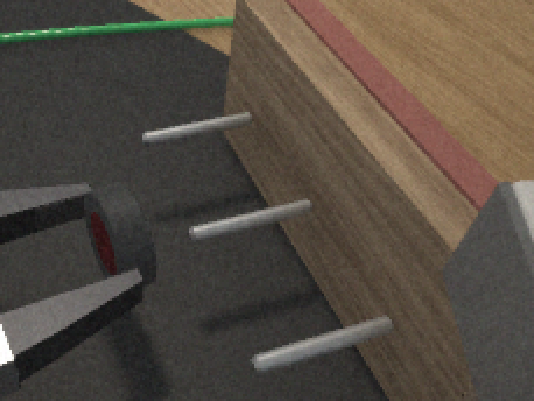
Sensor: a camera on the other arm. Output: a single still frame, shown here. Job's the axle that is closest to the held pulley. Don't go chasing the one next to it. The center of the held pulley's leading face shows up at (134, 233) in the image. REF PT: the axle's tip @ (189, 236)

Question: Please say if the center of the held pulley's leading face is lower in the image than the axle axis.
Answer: No
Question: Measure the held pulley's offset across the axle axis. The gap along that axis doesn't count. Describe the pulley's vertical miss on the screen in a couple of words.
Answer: Too far up
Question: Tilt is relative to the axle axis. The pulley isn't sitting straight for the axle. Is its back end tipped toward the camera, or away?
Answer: Toward
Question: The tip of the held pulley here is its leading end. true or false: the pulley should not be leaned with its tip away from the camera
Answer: true
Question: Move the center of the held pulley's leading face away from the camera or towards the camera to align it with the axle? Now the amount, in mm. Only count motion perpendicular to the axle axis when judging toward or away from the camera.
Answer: Can't tell exactly from this view: probably between 6.0 mm towards and 9.0 mm away. A closer look or another angle would help.
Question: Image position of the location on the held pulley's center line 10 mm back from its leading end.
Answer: (110, 241)
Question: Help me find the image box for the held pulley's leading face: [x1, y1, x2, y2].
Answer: [114, 182, 157, 284]
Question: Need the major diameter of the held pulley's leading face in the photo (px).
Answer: 106 px
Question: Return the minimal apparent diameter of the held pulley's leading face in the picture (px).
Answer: 29 px
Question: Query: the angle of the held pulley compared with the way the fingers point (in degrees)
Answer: 0 degrees
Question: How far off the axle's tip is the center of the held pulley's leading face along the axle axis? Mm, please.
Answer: 21.6 mm
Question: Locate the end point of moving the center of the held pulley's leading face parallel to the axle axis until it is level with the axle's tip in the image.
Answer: (187, 220)
